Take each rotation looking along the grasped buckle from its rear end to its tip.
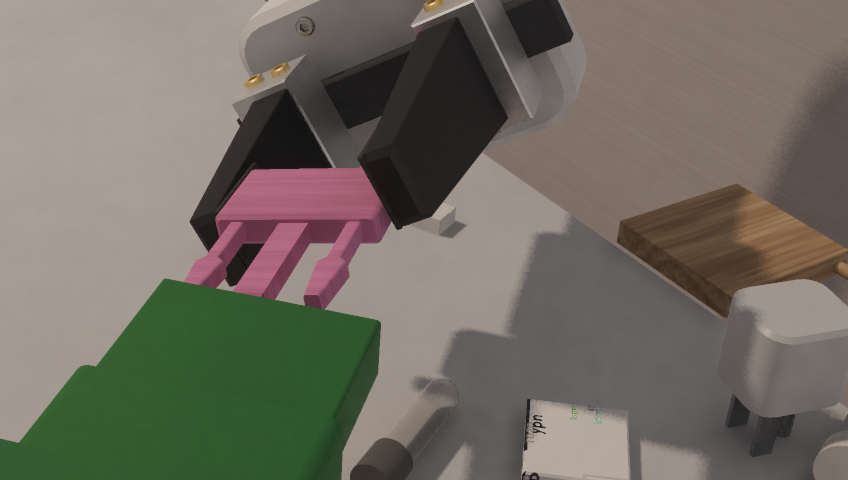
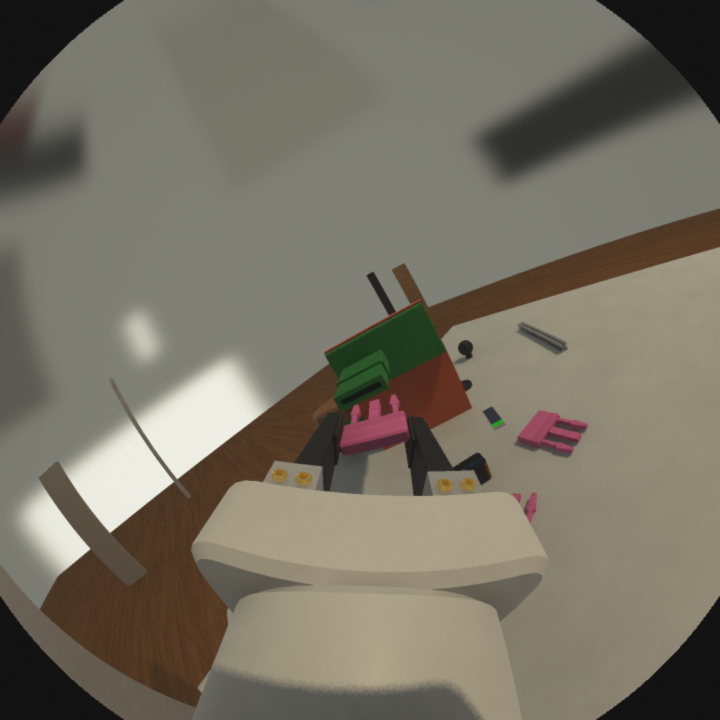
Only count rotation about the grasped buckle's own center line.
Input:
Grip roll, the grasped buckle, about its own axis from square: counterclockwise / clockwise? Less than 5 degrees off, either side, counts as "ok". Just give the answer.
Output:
counterclockwise
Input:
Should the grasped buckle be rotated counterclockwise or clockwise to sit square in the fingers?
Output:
clockwise
